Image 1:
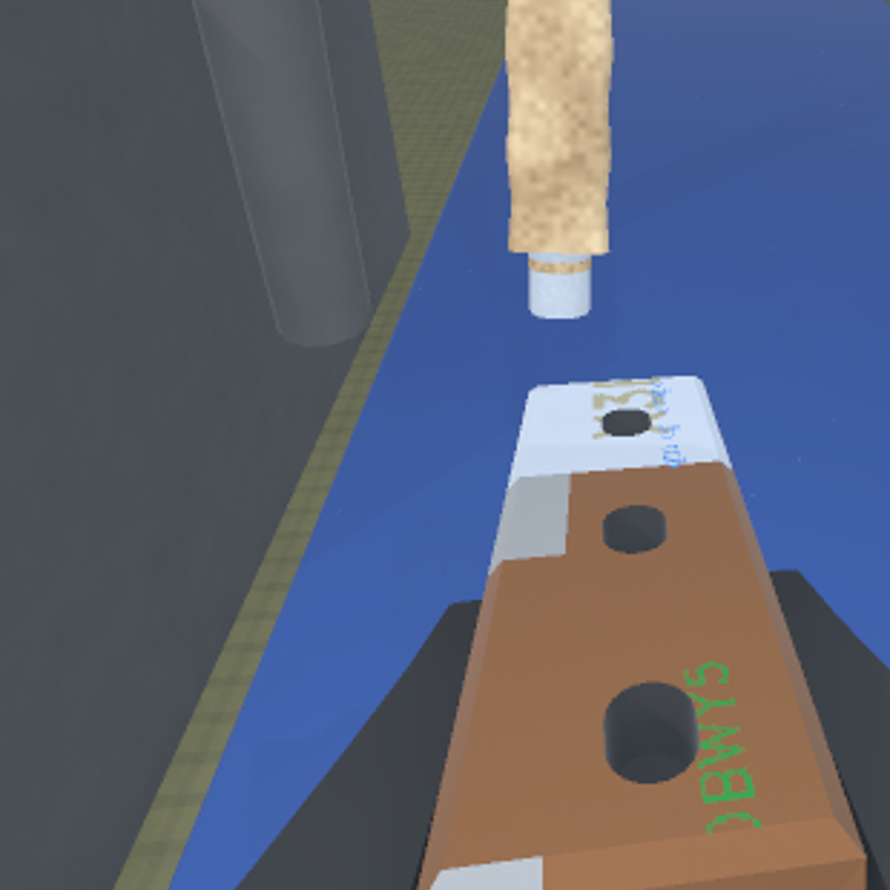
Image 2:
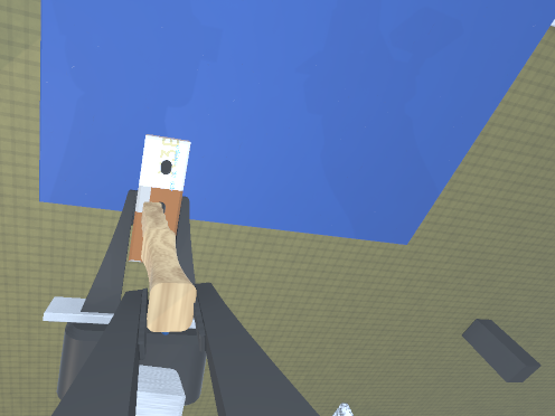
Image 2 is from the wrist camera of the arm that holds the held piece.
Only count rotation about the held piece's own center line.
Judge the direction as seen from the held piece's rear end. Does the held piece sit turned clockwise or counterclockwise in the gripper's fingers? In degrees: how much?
Clockwise, 10°

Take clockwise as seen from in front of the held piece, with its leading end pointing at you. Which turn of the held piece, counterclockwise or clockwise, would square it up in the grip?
Clockwise
